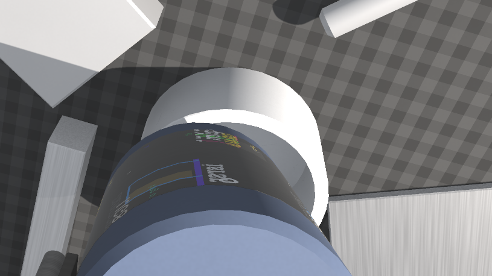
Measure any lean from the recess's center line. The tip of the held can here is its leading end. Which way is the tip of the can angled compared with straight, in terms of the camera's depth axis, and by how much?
Away from the camera, 20°
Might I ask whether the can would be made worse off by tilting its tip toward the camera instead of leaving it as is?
No
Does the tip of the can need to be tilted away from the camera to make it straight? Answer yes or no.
no
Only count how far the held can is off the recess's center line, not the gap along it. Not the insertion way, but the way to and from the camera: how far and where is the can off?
17 mm too close to the camera
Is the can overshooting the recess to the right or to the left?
left
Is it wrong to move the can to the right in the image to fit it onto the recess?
No
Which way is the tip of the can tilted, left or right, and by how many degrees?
Left, 6 degrees
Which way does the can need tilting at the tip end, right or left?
Right
